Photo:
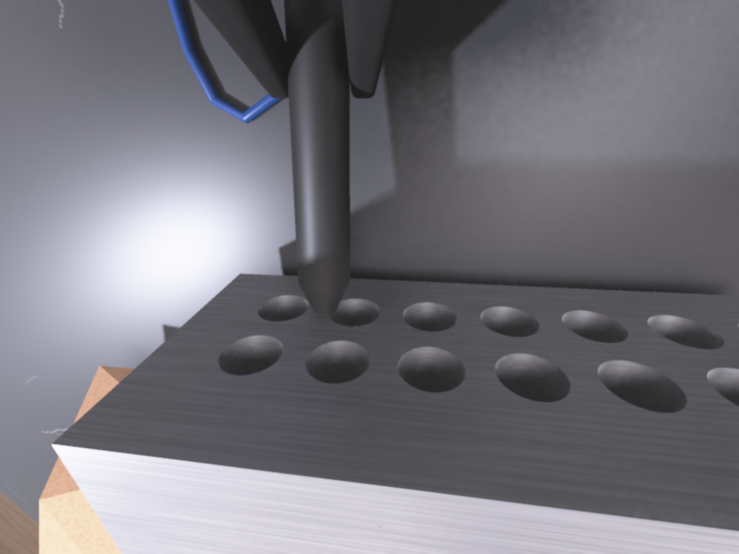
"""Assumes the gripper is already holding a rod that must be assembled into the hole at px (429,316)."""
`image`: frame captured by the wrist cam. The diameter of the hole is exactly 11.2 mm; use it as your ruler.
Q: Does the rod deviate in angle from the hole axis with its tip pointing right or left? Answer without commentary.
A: left
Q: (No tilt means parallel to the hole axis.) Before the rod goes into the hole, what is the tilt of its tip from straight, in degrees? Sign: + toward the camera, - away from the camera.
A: +9°
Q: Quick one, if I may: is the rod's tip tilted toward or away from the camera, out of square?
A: Toward
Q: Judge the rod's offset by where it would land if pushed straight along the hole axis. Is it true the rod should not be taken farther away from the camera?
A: Yes
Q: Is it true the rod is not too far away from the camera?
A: No
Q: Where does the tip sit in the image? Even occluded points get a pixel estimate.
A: (325, 308)
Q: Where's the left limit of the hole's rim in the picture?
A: (402, 316)
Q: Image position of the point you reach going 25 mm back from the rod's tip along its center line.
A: (322, 189)
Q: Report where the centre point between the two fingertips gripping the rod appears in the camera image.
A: (322, 78)
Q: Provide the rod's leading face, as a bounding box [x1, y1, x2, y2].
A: [312, 304, 337, 313]
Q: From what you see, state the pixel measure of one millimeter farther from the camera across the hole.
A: 2.7
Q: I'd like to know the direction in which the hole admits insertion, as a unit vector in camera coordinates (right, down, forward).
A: [0.02, 0.90, 0.44]
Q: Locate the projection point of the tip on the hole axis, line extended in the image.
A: (429, 313)
